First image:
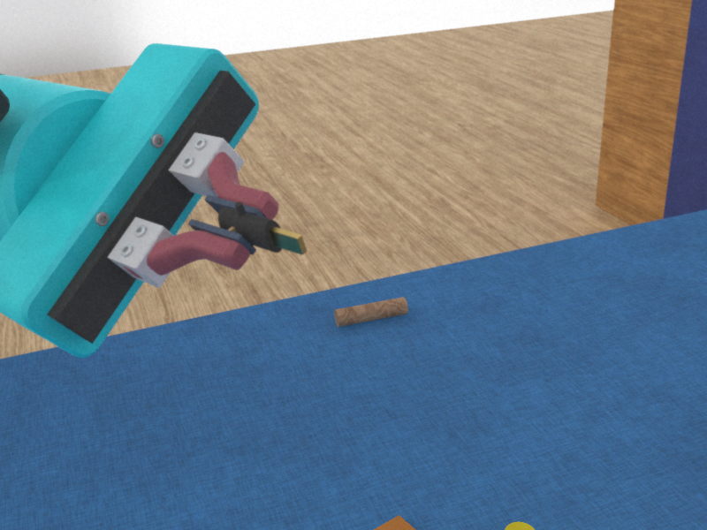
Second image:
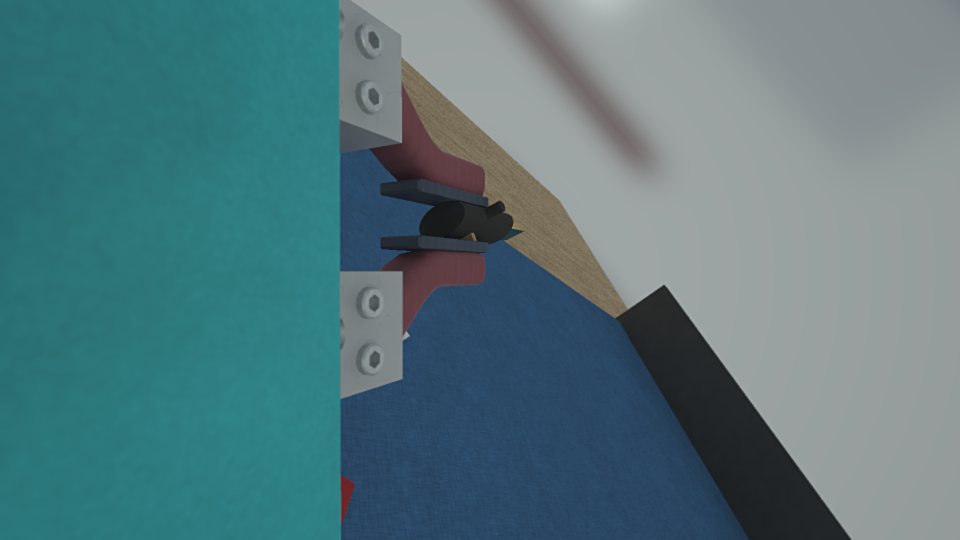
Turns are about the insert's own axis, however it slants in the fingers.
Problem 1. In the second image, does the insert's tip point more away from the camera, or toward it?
Away

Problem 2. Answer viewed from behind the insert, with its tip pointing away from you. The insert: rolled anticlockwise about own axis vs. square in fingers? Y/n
Yes

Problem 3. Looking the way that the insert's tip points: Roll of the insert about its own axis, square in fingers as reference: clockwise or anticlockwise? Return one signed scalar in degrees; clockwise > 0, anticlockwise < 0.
-22

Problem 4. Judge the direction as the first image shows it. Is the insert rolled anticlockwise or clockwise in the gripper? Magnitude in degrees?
Clockwise, 22°
